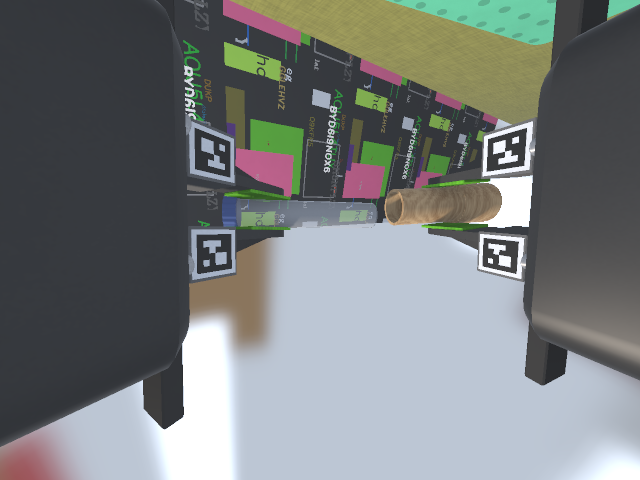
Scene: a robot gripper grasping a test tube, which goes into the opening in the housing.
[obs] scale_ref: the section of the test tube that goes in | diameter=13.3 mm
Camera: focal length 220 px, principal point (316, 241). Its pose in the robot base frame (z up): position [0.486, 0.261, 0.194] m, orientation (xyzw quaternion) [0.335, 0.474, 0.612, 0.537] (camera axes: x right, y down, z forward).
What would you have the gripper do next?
Tilt the test tube's back end 4 deg toward the bottom of the picture, pivoting on its tip. Move the test tube 3.7 mm toward the top of the picture and 2.7 mm toward the viewer. Then slide it straight in.

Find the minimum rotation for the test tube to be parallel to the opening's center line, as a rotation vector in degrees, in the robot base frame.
[-4, 0, -1]

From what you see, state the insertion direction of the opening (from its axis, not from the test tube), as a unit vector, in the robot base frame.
[0.00, 0.99, -0.11]

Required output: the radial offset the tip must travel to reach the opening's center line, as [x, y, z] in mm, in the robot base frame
[-1.7, -0.5, -4.2]

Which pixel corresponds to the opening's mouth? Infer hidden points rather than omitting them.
(393, 207)

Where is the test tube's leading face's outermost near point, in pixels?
(377, 215)

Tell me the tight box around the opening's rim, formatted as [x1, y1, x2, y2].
[385, 191, 402, 222]

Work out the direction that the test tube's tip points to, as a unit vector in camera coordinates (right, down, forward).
[0.98, 0.00, 0.18]

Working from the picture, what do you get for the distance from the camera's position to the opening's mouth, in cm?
12.4 cm

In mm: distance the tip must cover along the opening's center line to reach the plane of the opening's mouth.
10.7 mm

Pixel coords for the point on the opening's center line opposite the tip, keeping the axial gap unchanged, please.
(374, 208)

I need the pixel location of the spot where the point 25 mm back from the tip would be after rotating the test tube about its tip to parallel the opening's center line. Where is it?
(326, 218)

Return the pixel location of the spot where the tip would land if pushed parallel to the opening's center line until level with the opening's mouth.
(390, 214)

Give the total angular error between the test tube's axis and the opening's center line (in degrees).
4 deg

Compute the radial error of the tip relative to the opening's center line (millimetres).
4.6 mm
